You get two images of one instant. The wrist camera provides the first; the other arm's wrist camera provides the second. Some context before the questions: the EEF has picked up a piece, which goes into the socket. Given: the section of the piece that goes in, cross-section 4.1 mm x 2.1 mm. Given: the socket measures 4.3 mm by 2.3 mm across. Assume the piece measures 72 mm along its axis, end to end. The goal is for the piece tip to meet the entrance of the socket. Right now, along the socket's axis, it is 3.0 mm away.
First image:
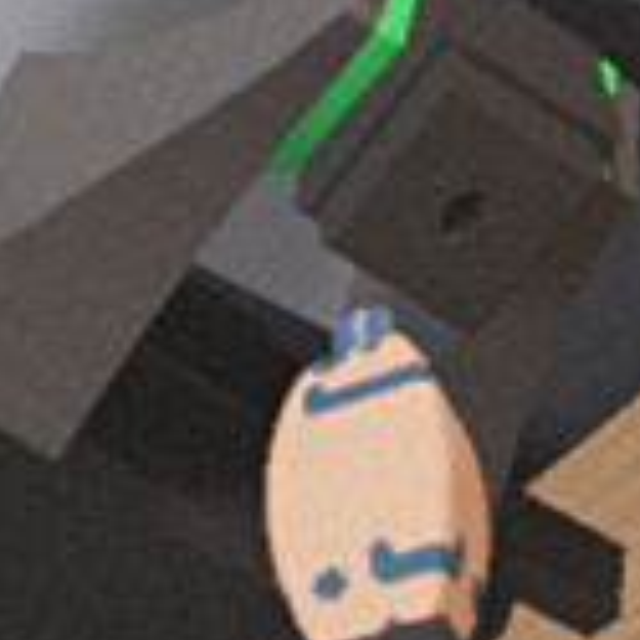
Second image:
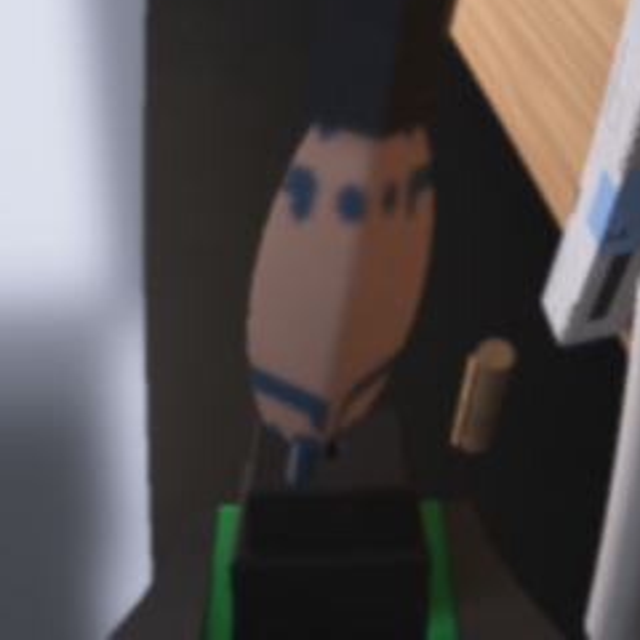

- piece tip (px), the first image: (362, 320)
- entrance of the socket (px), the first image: (462, 215)
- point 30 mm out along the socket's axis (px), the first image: (485, 466)
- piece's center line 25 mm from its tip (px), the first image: (385, 604)
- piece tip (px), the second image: (305, 471)
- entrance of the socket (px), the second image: (328, 447)
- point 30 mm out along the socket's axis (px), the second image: (320, 116)
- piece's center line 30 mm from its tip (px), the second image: (374, 105)
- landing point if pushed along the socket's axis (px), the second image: (306, 503)
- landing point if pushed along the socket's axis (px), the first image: (362, 299)
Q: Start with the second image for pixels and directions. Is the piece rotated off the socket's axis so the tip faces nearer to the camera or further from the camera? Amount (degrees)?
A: further, 8°
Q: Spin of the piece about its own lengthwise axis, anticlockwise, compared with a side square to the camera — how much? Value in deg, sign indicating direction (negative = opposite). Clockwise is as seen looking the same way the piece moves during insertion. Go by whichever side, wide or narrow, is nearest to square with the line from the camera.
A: -26
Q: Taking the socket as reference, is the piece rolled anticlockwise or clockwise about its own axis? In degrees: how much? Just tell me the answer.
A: clockwise, 31°
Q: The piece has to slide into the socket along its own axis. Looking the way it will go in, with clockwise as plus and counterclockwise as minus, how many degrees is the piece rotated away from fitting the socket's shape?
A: +31°
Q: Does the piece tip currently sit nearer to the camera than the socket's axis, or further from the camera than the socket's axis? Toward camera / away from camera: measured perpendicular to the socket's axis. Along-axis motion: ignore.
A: nearer
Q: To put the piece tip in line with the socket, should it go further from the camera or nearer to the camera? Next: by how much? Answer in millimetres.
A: further, 9.6 mm
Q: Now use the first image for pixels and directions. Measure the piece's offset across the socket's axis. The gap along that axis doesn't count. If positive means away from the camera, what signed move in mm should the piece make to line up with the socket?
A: -6.6 mm
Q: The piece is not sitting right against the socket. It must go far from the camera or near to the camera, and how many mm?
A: Near to the camera, by 6.6 mm.
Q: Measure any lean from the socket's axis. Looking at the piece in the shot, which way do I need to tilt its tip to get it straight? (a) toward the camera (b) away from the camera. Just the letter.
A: b
